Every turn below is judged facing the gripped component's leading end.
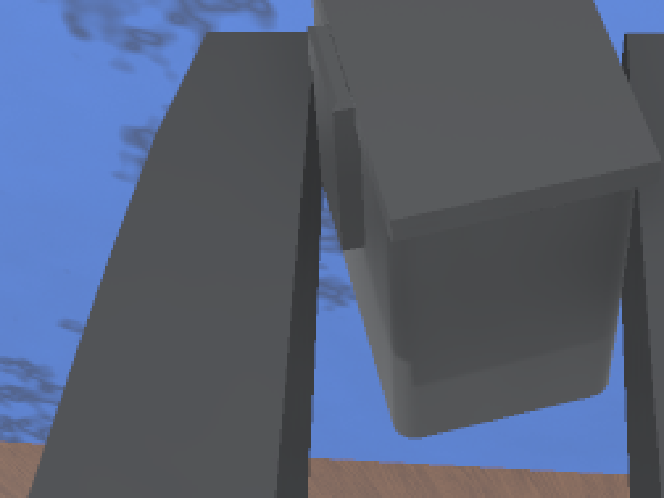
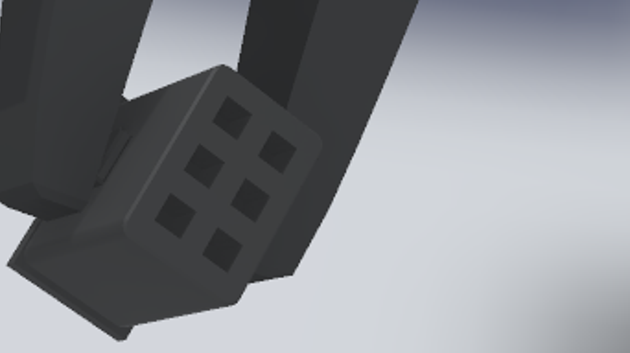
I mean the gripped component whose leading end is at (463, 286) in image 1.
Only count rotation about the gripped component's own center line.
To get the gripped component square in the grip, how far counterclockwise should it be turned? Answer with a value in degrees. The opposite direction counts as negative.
16.0
